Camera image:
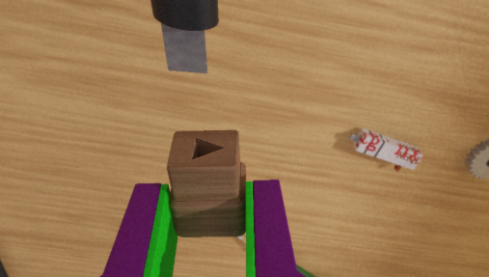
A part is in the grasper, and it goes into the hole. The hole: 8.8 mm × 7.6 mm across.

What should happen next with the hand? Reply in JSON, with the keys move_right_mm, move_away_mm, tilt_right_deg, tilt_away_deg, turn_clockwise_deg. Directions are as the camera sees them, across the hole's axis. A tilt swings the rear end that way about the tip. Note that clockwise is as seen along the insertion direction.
{"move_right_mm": 0.6, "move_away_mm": 4.0, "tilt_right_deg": -2, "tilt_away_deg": 3, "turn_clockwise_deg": -38}
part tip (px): [190, 66]
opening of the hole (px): [203, 147]
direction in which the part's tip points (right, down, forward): [0.00, 0.63, 0.77]
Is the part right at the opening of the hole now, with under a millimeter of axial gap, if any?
no
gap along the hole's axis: 22.7 mm
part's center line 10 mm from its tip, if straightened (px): [183, 12]
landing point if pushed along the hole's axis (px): [203, 158]
